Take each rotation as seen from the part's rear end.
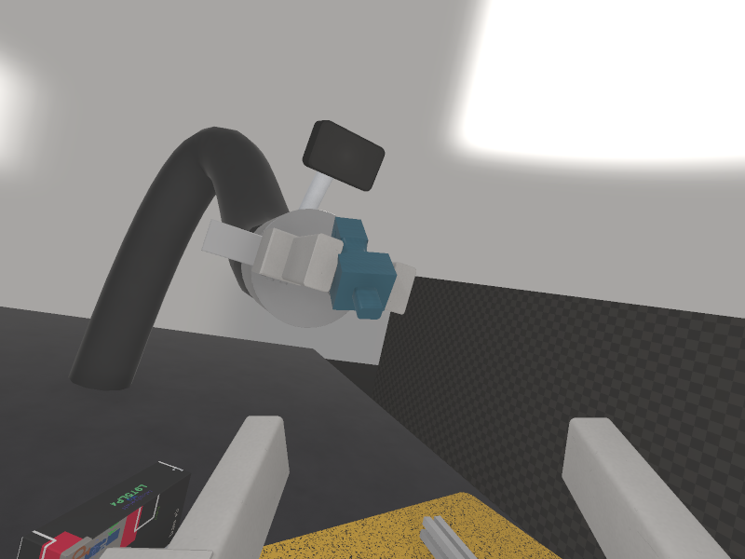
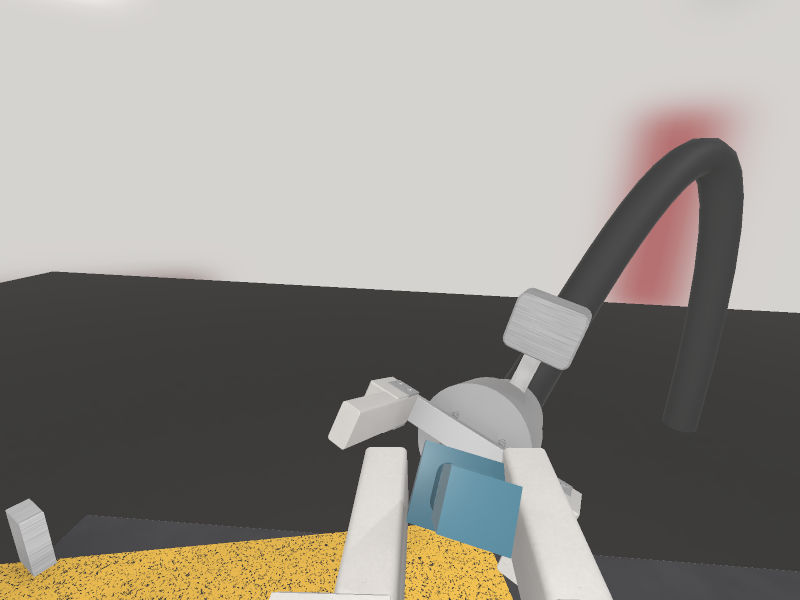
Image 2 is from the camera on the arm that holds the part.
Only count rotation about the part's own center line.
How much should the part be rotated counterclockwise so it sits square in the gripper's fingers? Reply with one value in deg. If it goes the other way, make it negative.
16
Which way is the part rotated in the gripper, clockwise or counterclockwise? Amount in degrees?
16° clockwise
